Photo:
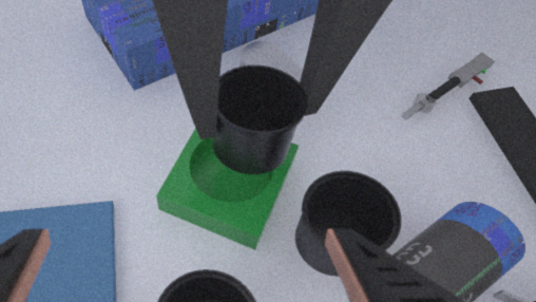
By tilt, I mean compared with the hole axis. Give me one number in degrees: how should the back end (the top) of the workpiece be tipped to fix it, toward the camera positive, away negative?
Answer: +6°
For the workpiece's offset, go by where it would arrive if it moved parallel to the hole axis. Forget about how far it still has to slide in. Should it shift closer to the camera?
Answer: Yes
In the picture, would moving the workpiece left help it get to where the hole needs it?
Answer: Yes
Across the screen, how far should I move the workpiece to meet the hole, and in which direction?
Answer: 7.5 mm to the left
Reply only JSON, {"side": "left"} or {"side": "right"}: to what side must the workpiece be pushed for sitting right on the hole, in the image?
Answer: {"side": "left"}
